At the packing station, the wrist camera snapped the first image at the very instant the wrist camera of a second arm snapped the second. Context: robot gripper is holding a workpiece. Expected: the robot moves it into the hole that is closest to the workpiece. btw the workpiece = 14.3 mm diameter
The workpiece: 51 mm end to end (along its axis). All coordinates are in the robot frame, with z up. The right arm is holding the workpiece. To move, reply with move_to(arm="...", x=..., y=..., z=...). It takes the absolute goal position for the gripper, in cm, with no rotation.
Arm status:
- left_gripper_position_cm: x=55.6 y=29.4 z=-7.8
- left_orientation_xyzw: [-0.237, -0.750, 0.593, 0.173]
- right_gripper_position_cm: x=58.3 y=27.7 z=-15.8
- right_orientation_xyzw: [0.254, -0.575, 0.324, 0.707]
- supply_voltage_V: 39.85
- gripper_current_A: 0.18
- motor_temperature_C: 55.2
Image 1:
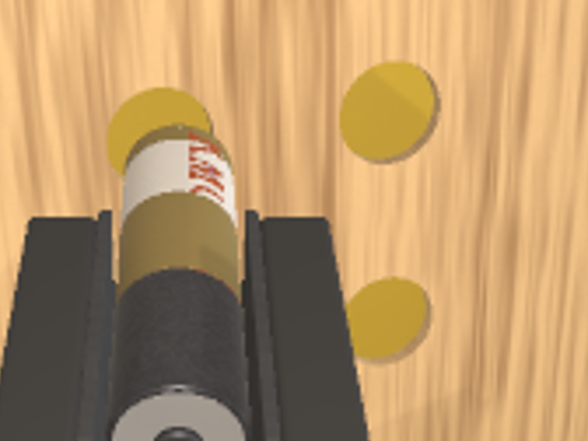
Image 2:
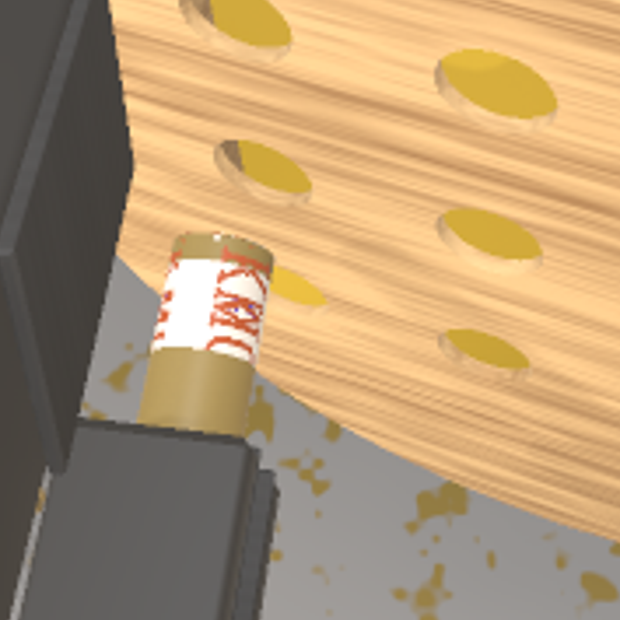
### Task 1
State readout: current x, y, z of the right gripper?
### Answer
x=58.3 y=27.7 z=-15.8
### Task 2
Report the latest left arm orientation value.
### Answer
[-0.237, -0.750, 0.593, 0.173]
